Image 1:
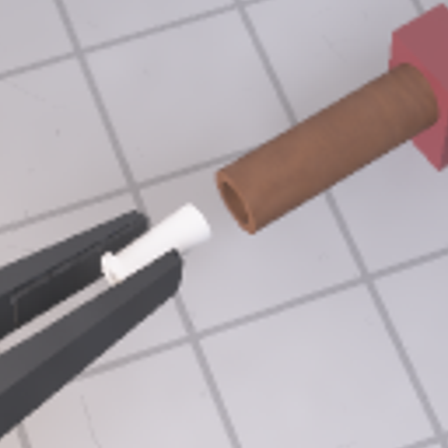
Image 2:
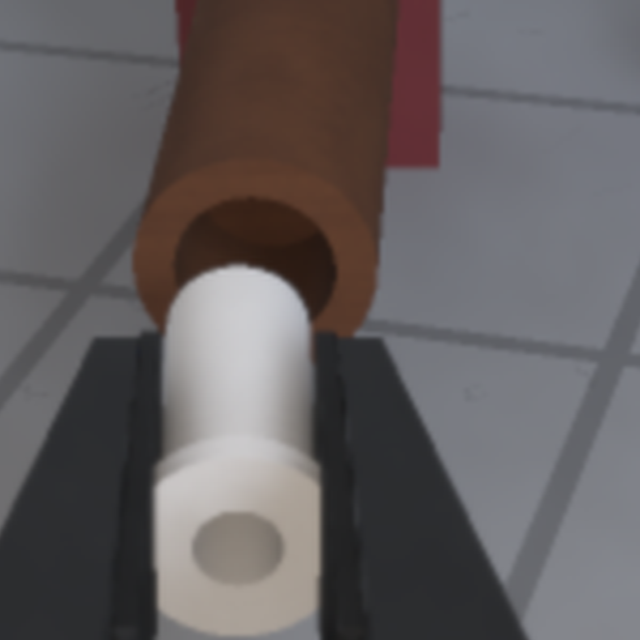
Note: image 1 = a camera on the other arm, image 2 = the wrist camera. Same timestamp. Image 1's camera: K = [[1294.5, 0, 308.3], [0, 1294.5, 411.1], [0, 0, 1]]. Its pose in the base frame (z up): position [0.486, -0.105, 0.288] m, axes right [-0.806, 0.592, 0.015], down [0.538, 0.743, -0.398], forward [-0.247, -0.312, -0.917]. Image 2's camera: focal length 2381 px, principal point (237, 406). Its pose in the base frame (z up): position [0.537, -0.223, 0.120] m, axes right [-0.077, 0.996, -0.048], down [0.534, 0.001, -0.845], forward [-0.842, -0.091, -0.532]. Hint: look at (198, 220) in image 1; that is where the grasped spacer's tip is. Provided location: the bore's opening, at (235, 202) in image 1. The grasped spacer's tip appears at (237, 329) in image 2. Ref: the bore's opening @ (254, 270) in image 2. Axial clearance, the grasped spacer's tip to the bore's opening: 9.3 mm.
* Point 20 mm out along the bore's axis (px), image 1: (157, 248)
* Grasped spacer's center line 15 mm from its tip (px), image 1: (143, 259)
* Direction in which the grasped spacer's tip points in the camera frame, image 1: [0.76, -0.60, 0.27]
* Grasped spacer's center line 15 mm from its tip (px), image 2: (237, 468)
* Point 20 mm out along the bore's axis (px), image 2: (226, 441)
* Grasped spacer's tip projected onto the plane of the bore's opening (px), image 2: (250, 254)
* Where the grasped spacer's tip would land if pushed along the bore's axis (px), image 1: (234, 199)
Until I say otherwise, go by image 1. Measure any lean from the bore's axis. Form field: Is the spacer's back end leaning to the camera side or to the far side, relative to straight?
The back end leans 2.3° to the camera side.
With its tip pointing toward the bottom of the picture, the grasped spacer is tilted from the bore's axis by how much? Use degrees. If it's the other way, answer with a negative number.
-4.5
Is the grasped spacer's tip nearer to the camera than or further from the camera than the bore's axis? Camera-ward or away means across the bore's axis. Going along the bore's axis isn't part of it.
Nearer
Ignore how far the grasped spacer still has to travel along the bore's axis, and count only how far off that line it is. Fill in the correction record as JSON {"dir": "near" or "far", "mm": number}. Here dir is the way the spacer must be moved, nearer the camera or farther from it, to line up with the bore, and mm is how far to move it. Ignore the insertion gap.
{"dir": "far", "mm": 1}
